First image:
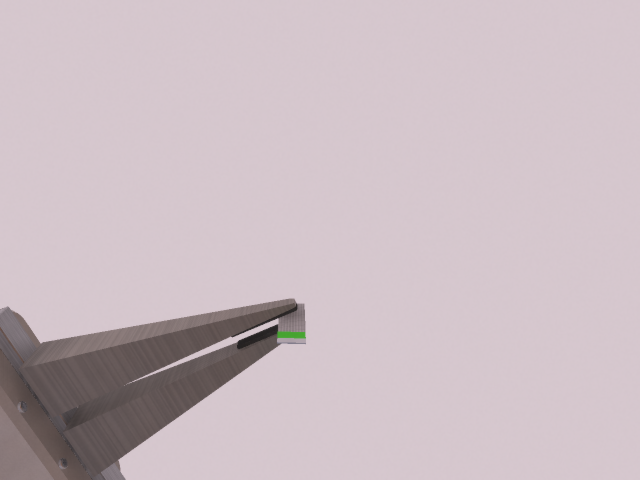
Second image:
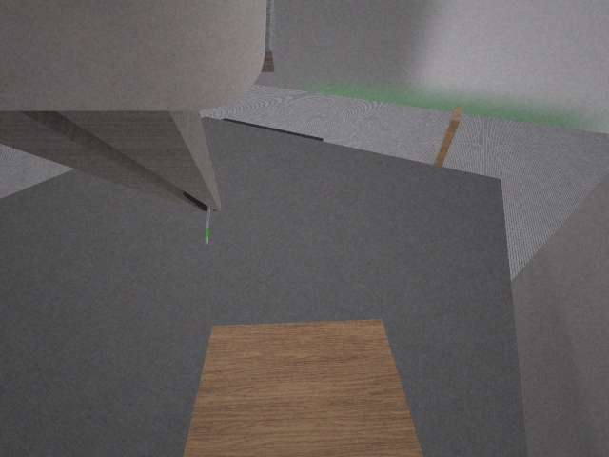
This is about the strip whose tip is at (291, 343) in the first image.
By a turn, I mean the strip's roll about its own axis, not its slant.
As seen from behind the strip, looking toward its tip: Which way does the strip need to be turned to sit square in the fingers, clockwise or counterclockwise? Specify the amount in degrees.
Clockwise, 27°
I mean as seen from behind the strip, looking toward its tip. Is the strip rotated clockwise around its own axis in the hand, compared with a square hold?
No
